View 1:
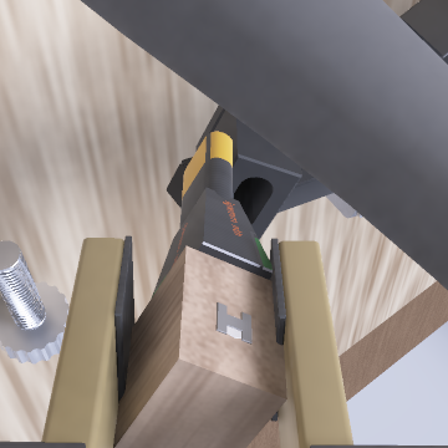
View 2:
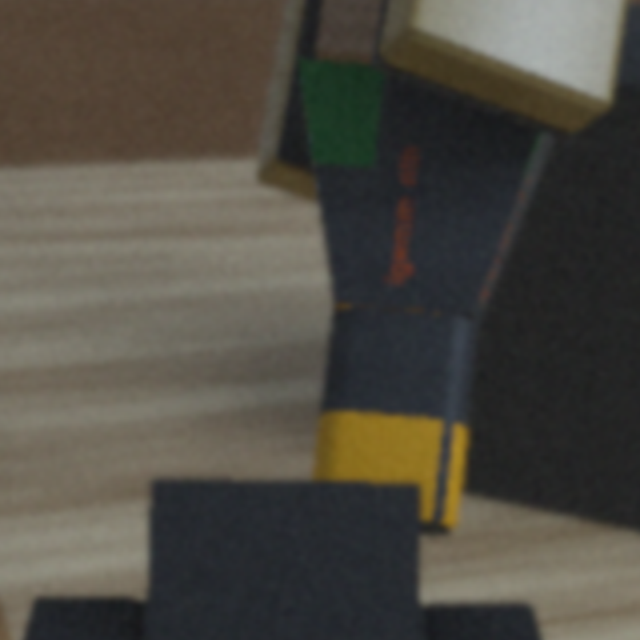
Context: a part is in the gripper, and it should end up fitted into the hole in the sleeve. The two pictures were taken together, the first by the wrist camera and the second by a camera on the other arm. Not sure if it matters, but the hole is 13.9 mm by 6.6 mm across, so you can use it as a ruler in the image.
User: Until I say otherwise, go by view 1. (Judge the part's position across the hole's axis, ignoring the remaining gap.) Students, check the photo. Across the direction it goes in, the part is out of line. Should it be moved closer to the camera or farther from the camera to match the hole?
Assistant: Farther
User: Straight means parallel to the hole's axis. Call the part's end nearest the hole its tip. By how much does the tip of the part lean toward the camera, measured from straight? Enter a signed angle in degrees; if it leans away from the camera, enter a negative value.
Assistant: -7°
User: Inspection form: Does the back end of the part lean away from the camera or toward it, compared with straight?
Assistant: The back end leans 7° toward the camera.
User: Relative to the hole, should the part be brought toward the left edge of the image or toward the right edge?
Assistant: It should be brought toward the right edge.
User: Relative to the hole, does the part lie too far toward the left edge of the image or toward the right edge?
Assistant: It lies too far toward the left edge.
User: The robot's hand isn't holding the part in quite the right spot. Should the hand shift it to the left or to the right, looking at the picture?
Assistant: It should shift it to the right.
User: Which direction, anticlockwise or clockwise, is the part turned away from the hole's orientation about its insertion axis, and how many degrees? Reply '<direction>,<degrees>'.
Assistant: clockwise,4
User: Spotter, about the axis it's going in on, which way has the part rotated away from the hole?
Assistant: Clockwise
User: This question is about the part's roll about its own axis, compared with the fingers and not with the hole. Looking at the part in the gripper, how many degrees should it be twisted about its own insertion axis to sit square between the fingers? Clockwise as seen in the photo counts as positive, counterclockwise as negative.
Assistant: -27°
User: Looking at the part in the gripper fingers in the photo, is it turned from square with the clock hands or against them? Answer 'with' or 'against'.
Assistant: with
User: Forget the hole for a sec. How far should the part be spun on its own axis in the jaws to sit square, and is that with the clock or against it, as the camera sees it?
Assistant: 27 degrees against the clock
